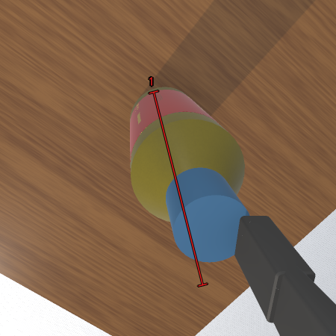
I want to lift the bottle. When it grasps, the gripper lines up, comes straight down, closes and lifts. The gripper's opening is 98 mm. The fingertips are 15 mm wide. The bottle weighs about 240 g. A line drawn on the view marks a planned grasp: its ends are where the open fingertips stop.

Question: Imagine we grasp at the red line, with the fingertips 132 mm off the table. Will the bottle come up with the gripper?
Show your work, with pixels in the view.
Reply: Open fingertips: [153, 92] and [202, 284]
Way in: clear.
The fingers overlap it by 25 mm from their tips.
Width at the pads: 27 mm
Once gripped, the pads press on it head-on.
Weight: about 240 g
Center of mass: [174, 145], 8 mm horizontally from the middle of where it's gripped
The pads can hold that.
Answer: Yes
